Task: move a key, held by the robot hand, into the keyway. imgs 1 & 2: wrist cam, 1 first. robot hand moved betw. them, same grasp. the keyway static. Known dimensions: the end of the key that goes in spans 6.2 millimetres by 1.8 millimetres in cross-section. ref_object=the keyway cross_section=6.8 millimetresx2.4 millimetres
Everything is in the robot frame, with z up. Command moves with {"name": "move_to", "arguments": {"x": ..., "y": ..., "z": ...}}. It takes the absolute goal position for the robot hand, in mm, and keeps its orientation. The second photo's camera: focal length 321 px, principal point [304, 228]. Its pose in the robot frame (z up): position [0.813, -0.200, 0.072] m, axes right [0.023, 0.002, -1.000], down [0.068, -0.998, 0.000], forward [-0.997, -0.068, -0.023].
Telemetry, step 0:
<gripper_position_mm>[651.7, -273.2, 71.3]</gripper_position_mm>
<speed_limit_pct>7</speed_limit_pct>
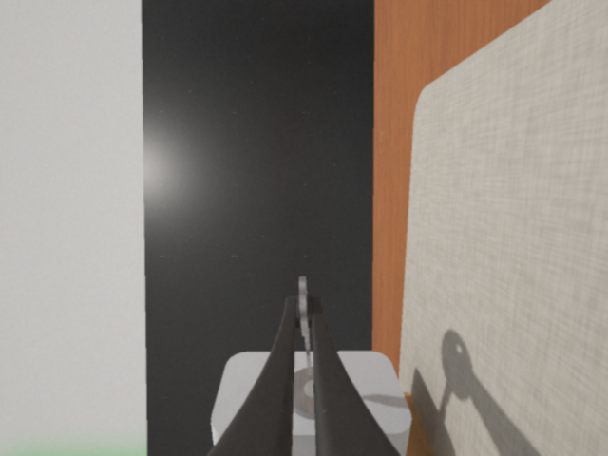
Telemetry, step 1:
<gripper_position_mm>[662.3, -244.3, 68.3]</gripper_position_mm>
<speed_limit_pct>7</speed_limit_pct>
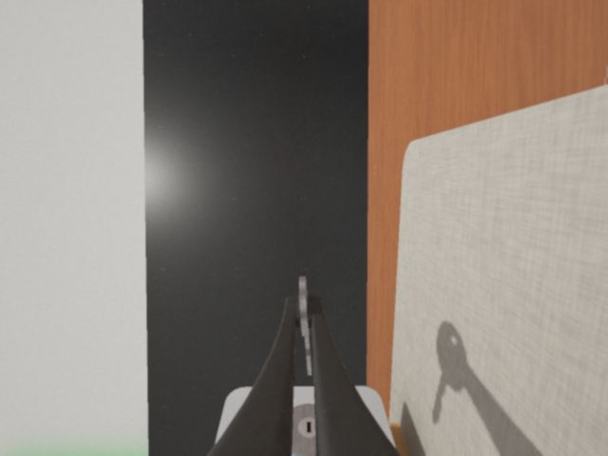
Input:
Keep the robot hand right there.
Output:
{"name": "move_to", "arguments": {"x": 662.3, "y": -244.3, "z": 68.3}}

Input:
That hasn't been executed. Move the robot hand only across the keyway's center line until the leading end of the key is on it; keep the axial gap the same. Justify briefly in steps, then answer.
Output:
Now at [662.3, -244.3, 68.3]
Move by [-0.8, 0.2, -0.1]
x: 662.3 - 0.8 = 661.5
y: -244.3 + 0.2 = -244.1
z: 68.3 - 0.1 = 68.2
Answer: {"name": "move_to", "arguments": {"x": 661.5, "y": -244.1, "z": 68.2}}
